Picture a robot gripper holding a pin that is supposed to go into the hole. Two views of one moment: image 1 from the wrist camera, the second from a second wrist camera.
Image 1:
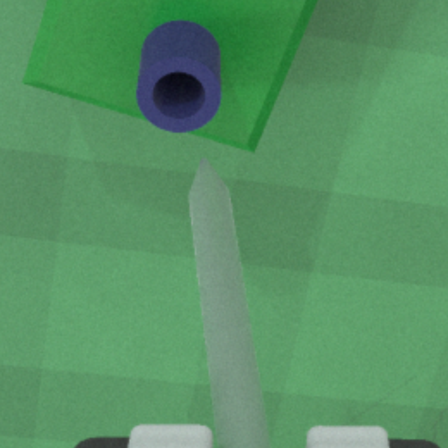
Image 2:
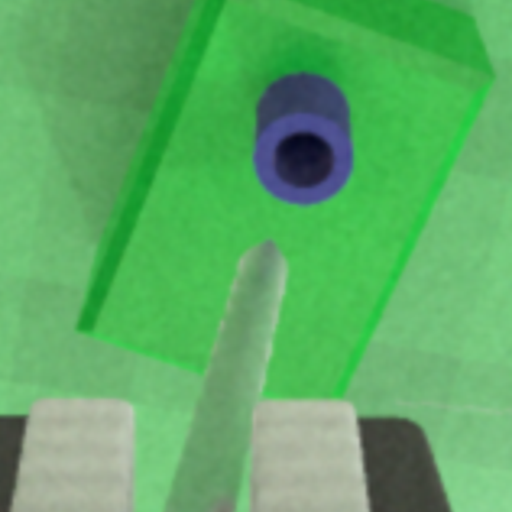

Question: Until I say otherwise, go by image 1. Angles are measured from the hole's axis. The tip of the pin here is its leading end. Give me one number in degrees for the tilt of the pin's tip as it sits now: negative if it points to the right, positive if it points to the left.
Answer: +5°
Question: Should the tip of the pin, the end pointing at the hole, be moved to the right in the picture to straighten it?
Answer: Yes
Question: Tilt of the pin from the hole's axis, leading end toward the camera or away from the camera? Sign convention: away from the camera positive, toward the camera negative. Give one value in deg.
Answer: -6
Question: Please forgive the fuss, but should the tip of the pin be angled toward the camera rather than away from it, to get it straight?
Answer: No
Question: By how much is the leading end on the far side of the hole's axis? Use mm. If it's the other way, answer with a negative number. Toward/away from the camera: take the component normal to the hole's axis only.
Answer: -1
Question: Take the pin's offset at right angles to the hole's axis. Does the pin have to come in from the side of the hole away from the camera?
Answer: No
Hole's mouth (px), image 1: [178, 95]
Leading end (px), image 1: [204, 159]
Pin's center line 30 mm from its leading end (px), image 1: [233, 369]
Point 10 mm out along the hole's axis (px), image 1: [176, 135]
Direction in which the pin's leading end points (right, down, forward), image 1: [-0.17, -0.56, 0.81]
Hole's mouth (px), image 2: [303, 159]
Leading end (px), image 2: [270, 241]
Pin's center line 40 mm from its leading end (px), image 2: [207, 479]
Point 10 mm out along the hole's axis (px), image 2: [304, 205]
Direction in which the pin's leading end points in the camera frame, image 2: [0.09, -0.21, 0.97]
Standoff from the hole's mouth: 16 mm
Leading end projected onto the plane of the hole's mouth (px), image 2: [272, 163]
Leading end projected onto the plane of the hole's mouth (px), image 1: [204, 91]
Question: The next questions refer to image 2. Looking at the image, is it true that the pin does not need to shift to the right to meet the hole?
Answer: No
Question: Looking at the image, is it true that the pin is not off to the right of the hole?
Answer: Yes
